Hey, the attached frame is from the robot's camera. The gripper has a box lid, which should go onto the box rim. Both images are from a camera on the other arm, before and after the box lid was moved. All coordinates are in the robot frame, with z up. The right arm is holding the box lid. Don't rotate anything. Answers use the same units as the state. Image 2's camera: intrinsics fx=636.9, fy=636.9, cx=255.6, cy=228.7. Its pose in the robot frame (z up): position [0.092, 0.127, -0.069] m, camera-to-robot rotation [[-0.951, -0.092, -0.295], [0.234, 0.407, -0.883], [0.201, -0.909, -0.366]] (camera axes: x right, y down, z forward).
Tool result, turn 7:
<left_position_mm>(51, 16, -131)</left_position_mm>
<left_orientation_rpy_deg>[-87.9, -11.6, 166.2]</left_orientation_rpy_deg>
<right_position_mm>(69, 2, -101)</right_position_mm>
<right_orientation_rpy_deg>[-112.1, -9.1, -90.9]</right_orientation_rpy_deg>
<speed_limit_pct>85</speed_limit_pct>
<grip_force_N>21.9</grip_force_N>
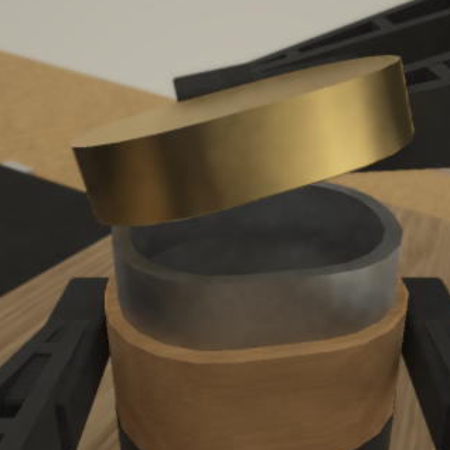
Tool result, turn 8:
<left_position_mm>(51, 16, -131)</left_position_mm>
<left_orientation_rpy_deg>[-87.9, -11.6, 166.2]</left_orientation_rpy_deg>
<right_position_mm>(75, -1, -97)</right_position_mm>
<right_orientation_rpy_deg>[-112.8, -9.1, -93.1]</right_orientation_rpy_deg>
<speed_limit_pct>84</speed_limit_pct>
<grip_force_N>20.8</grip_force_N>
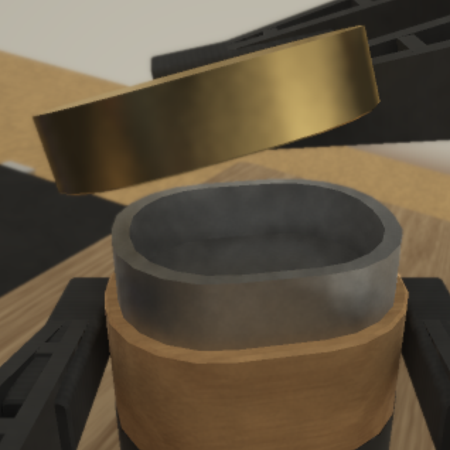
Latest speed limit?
84%
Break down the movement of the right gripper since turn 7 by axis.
(6, -3, 4)
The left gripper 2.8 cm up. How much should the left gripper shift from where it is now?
(0, 0, 28)
